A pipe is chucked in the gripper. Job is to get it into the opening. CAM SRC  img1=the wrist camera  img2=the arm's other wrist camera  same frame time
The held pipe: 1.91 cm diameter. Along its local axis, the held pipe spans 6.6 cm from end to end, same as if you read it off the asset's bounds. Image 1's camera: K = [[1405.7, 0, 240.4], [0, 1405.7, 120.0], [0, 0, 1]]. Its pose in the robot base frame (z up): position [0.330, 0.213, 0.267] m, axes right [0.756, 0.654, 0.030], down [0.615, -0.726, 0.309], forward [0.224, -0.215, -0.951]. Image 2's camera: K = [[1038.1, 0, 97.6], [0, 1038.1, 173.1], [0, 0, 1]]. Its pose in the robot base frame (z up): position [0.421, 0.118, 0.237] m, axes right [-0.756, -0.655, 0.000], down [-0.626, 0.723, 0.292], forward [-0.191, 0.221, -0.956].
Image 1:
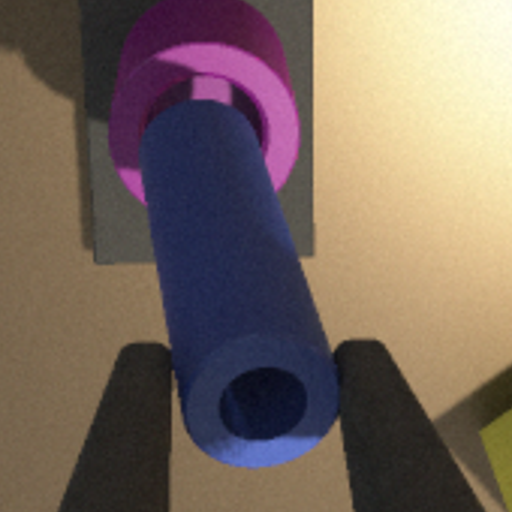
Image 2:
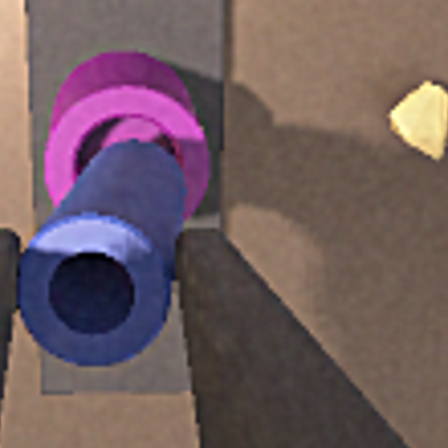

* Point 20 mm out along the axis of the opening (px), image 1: [204, 177]
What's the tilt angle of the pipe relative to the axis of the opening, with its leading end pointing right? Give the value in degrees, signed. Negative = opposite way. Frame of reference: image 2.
6
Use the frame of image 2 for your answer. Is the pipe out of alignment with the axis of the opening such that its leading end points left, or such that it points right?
Right
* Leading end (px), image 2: [134, 191]
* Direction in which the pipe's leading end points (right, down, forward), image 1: [-0.14, -0.42, 0.90]
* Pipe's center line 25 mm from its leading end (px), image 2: [121, 220]
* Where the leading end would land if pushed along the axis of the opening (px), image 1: [198, 130]
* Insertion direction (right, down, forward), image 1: [-0.03, -0.31, 0.95]
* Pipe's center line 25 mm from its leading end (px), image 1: [218, 231]
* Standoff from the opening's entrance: 12 mm
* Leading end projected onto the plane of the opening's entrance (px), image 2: [132, 172]
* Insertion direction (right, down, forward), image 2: [0.00, -0.29, 0.96]
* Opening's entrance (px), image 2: [127, 168]
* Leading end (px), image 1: [198, 153]
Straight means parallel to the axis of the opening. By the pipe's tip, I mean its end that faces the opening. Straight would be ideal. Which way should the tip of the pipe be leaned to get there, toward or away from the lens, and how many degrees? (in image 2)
Toward the lens, 8°
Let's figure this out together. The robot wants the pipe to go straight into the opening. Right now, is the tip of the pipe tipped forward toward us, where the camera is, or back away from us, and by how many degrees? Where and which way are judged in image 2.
Back away from us, 8 degrees.
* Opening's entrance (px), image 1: [204, 135]
